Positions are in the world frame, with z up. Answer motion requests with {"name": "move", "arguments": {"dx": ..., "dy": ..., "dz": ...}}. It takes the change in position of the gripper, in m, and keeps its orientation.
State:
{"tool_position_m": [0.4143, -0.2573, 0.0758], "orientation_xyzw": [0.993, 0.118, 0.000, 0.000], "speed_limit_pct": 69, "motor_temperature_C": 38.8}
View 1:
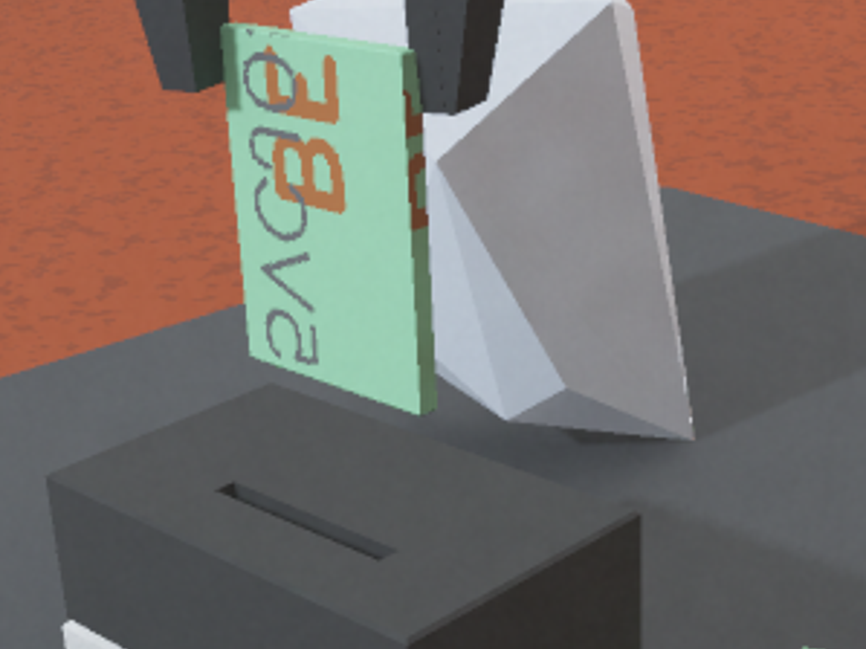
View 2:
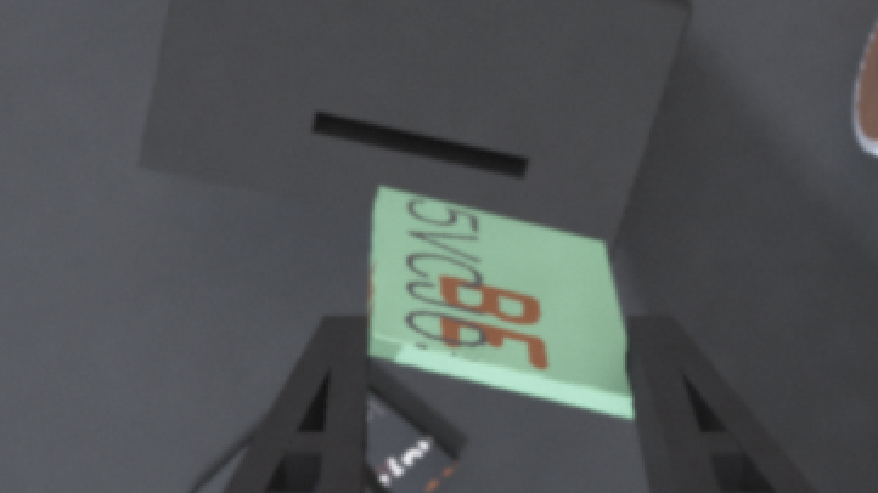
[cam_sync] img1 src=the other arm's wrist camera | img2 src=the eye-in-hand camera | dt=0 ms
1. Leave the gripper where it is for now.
{"name": "move", "arguments": {"dx": 0.0000, "dy": 0.0000, "dz": 0.0000}}
